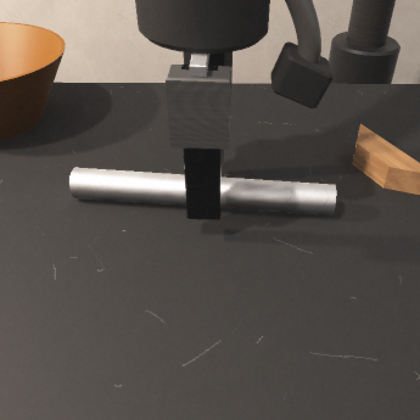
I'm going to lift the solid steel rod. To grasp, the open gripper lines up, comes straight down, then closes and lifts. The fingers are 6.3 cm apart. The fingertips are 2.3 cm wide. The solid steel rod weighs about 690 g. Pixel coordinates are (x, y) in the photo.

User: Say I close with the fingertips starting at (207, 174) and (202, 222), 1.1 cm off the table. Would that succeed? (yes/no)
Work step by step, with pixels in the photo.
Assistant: Way in: clear.
The fingers overlap it by 1.3 cm from their tips.
Width at the pads: 2.4 cm
Once gripped, the pads press on it head-on.
Weight: about 690 g
Center of mass: (203, 191), 0.1 cm horizontally from the middle of where it's gripped
The pads can hold that.
Answer: yes
